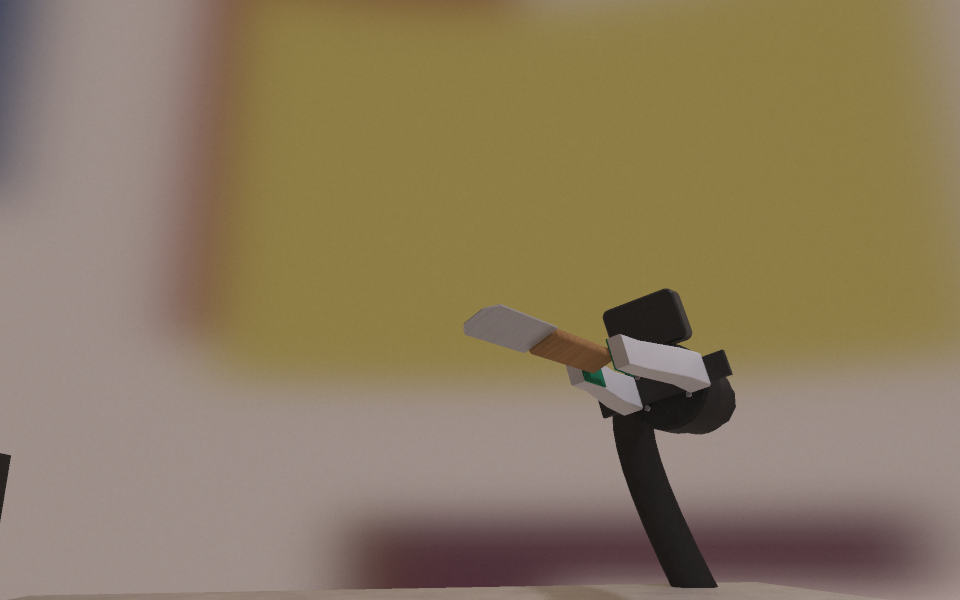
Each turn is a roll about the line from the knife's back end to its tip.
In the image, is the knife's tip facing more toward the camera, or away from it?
toward
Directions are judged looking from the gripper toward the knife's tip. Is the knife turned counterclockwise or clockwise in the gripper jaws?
clockwise
